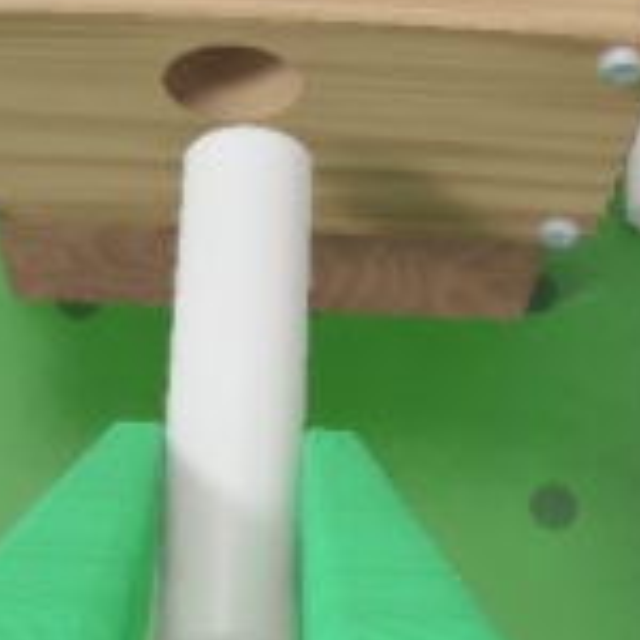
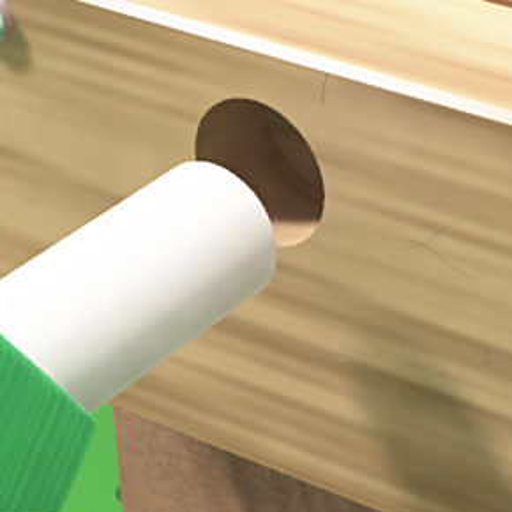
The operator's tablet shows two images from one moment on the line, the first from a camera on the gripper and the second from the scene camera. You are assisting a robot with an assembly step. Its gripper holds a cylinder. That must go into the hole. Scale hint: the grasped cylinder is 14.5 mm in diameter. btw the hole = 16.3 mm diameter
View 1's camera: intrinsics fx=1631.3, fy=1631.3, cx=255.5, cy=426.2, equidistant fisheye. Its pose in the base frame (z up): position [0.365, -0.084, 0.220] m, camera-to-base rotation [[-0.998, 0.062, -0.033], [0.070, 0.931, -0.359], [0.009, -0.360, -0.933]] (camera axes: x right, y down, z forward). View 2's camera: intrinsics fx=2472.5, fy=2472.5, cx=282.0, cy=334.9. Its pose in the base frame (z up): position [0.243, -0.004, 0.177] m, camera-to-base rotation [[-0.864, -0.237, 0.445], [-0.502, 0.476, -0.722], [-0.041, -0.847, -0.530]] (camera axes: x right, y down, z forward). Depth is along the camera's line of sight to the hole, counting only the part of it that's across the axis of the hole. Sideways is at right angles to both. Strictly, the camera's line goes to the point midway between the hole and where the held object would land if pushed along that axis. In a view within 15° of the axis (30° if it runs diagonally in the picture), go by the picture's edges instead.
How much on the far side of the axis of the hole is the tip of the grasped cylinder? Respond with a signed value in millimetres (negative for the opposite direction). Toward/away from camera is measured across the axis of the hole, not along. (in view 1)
1

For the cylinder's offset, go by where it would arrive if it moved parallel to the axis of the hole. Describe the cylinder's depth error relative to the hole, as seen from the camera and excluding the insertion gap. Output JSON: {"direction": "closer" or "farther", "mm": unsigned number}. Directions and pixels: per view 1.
{"direction": "farther", "mm": 1}

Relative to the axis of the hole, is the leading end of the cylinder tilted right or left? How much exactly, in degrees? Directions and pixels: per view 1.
0.0°
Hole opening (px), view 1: (231, 83)
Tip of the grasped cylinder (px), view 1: (249, 154)
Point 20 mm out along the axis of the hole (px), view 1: (223, 233)
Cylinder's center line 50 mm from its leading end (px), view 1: (228, 576)
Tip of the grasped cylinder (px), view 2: (223, 226)
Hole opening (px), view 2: (258, 173)
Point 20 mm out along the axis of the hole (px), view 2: (131, 257)
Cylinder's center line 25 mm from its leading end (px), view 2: (55, 341)
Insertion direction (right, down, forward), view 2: [0.60, -0.45, 0.67]
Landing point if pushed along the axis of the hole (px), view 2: (278, 188)
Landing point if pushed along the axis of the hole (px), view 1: (252, 89)
